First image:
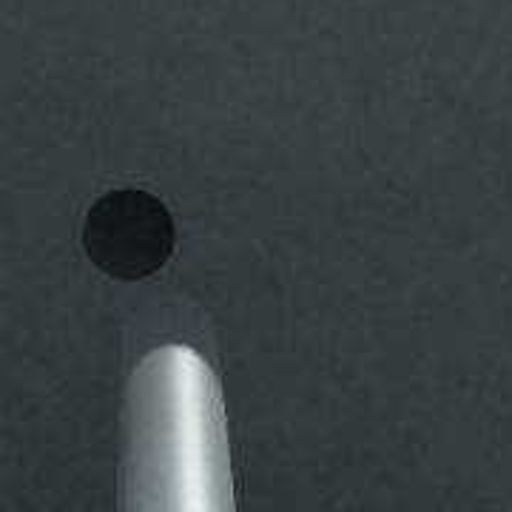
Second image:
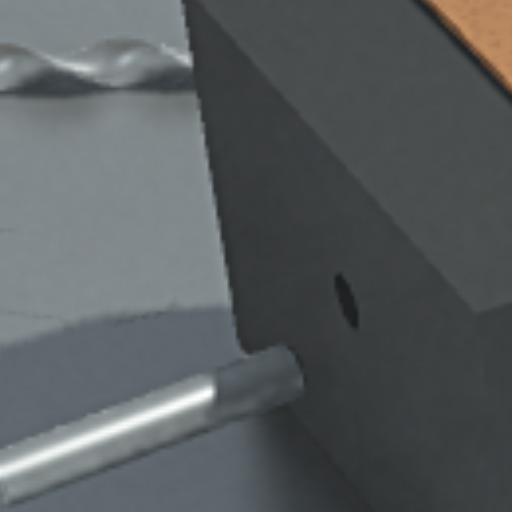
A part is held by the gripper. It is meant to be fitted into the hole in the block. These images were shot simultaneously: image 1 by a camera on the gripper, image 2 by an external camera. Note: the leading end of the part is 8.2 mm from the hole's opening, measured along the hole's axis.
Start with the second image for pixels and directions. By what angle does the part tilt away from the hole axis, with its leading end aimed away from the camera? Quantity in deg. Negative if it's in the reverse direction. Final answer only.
5
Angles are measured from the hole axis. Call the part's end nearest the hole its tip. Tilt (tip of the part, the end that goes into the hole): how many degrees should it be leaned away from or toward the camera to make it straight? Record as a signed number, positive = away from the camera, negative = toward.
-5°
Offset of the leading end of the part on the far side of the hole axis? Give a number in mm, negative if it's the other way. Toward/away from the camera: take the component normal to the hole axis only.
-0.9
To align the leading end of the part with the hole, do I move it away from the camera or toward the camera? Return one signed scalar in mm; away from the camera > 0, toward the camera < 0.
0.9
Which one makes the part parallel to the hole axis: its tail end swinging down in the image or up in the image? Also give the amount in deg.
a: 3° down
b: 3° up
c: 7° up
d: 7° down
b
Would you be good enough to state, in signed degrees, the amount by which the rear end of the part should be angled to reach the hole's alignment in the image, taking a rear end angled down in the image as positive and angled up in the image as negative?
-3°
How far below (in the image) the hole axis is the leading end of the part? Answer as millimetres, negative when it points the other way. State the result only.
5.4
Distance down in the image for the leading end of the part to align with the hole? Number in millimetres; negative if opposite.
-5.4
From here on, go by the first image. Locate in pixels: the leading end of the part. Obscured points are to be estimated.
(168, 336)
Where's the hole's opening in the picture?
(129, 234)
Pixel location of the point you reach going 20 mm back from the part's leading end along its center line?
(174, 466)
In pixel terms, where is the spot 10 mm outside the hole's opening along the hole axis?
(112, 283)
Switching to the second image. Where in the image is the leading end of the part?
(295, 368)
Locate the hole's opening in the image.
(346, 301)
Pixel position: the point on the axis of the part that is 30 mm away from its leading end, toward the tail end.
(50, 461)
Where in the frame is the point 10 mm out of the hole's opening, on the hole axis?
(263, 327)
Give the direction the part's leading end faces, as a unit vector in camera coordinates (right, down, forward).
[0.80, -0.37, 0.47]
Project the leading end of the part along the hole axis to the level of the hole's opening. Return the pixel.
(364, 346)
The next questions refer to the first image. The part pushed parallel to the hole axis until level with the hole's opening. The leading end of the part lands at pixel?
(179, 292)
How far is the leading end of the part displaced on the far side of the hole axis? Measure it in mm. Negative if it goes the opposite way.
3.0
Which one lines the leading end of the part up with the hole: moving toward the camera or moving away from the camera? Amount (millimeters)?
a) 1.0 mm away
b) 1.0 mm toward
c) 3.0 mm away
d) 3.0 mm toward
d
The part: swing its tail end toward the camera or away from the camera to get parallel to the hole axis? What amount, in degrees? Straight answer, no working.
Away, 2°
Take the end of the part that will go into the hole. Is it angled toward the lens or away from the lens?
Away from the lens
